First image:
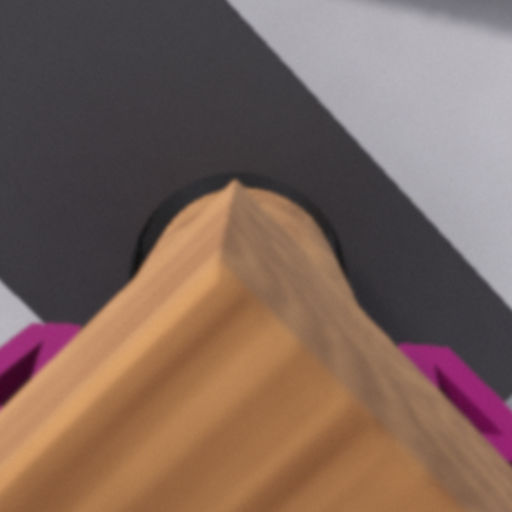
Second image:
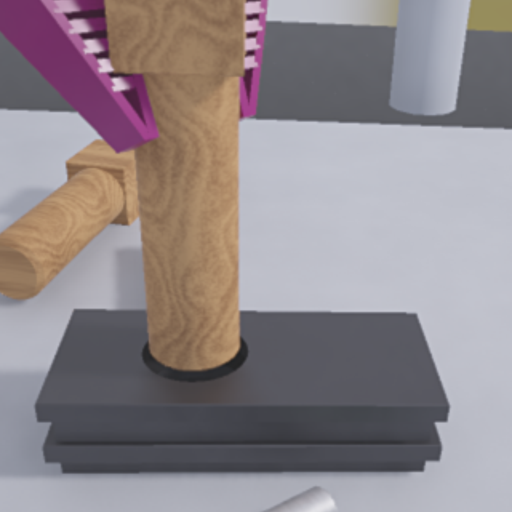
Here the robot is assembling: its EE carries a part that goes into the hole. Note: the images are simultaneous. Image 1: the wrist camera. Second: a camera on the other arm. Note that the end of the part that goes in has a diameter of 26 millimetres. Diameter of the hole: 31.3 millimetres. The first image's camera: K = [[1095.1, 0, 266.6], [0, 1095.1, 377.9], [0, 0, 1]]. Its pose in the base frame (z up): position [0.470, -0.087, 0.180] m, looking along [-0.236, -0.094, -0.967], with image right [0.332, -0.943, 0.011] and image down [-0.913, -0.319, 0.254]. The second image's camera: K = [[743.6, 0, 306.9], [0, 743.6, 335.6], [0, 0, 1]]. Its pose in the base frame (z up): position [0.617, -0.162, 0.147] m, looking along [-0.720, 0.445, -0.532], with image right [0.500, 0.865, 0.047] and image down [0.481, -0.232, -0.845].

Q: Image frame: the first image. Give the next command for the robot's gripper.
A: It's lined up and straight, so slide it straight in.
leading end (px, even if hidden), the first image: x=243, y=279
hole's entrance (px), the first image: x=238, y=282
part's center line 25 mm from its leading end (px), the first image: x=241, y=313
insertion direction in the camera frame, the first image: [-0.01, -0.25, 0.97]
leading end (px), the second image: x=195, y=350
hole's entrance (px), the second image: x=195, y=351
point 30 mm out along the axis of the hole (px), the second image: x=192, y=260
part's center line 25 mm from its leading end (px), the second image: x=192, y=274
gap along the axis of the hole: 1.1 mm
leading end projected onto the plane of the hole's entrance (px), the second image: x=195, y=353
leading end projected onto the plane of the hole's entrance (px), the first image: x=243, y=277
